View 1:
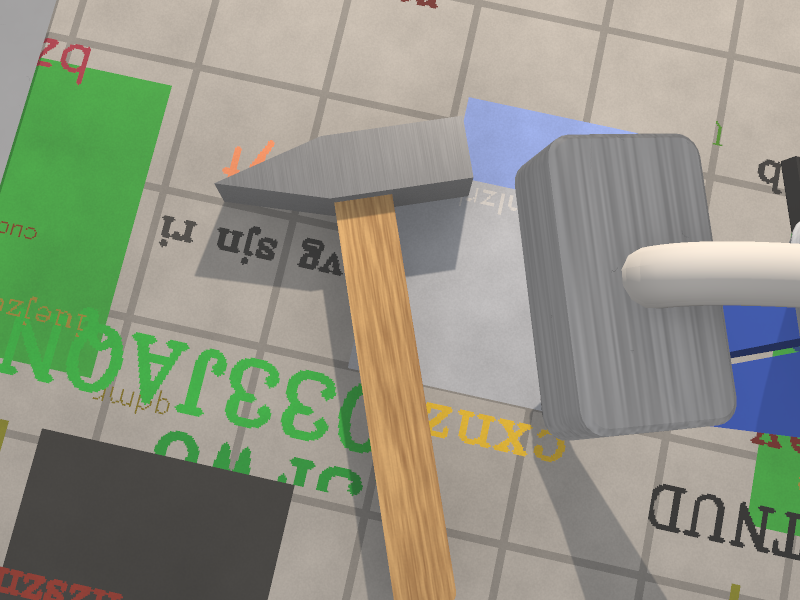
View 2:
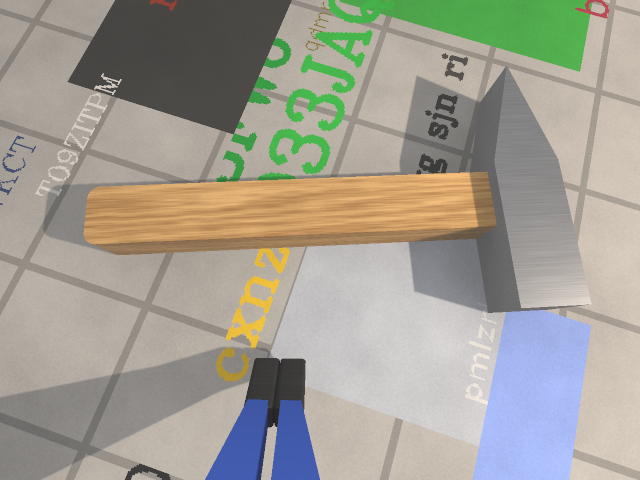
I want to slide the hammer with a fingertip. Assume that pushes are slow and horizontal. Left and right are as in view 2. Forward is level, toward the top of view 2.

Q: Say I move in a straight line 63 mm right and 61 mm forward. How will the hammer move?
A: It slides, and turns clockwise by about 20° (seen from above).

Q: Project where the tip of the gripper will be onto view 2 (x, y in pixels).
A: [437, 210]
